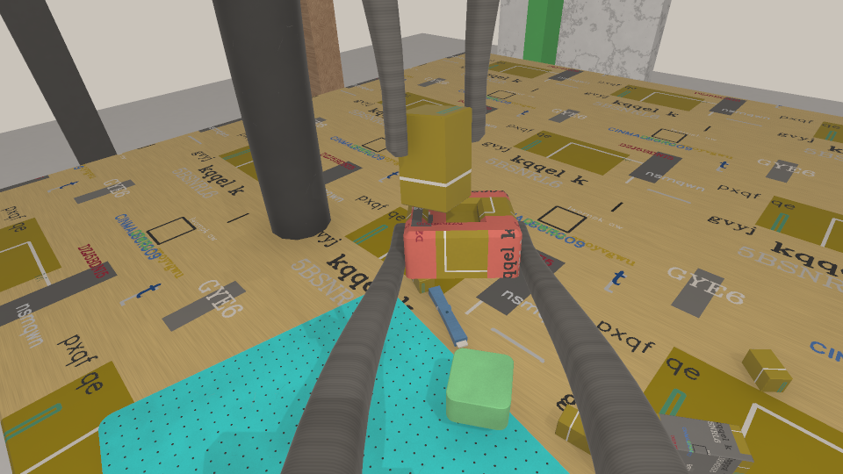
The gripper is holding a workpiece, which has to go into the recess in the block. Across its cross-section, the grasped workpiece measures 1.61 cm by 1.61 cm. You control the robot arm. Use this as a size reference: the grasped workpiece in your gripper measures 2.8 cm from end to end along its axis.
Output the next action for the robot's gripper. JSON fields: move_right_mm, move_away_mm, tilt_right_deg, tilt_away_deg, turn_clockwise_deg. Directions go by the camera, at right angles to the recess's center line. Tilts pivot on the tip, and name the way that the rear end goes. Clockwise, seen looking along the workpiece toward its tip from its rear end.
{"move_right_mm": 5.3, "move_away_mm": 6.1, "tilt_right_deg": 0, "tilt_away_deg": -2, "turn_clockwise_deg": -30}

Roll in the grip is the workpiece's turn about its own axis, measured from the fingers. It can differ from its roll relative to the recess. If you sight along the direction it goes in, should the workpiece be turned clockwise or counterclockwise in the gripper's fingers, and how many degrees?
Clockwise, 29 degrees

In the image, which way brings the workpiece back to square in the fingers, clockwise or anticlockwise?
clockwise

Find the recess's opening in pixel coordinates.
(453, 209)

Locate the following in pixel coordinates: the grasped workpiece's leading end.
(436, 200)

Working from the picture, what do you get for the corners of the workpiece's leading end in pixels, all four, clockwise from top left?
(403, 204), (428, 190), (469, 197), (445, 213)

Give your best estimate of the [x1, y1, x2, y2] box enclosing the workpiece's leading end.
[403, 190, 469, 213]

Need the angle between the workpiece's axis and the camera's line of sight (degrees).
69°

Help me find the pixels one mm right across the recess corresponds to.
3.0

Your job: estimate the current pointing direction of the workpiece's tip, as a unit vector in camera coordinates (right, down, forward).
[0.04, 0.90, 0.43]

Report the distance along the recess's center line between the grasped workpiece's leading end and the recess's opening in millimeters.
5.8 mm

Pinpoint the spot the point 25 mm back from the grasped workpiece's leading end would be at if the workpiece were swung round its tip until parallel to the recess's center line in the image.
(434, 120)
